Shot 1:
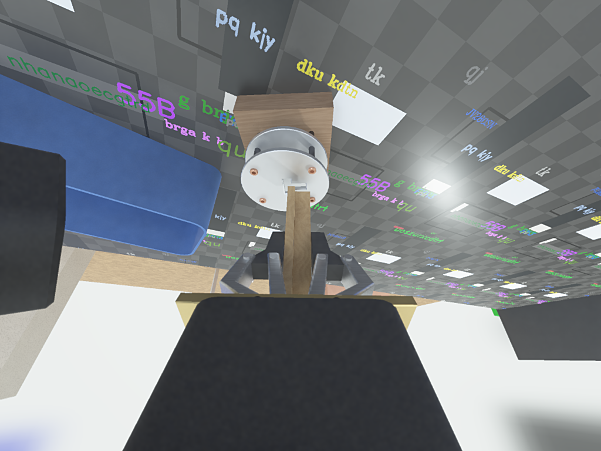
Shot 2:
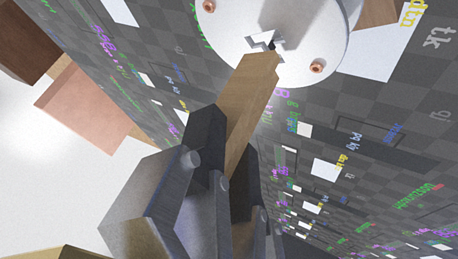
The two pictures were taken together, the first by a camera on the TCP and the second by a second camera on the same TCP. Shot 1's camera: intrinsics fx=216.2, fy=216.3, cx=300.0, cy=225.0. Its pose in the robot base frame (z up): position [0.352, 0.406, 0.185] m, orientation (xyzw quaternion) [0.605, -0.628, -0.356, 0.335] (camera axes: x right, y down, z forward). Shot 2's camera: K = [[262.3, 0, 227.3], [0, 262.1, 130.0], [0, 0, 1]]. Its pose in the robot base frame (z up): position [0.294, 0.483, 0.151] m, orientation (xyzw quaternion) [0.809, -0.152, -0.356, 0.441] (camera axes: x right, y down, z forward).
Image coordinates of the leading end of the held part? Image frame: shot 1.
(298, 193)
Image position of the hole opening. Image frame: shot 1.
(294, 186)
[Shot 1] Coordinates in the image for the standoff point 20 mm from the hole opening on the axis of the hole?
(294, 206)
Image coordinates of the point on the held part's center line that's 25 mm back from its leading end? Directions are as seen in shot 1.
(298, 219)
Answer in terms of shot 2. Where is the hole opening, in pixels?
(269, 49)
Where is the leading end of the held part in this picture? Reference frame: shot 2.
(267, 65)
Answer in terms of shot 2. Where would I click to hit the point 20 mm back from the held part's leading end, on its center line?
(249, 98)
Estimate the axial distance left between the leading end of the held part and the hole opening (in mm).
7.4
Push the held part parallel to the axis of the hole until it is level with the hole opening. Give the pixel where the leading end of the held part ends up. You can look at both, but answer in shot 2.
(273, 54)
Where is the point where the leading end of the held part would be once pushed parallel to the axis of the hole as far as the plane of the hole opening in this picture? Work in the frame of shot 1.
(299, 186)
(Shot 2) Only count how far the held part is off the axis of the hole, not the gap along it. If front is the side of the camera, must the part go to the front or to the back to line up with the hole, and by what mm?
To the front, 2.3 mm.
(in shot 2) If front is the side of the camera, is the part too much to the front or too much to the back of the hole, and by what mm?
Too much to the back, 2.3 mm.
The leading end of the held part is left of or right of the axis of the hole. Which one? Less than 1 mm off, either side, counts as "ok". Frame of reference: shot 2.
Right
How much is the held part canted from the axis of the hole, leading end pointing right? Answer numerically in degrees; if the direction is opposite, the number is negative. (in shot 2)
0
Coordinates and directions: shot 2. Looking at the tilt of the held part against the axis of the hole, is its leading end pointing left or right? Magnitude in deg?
0°
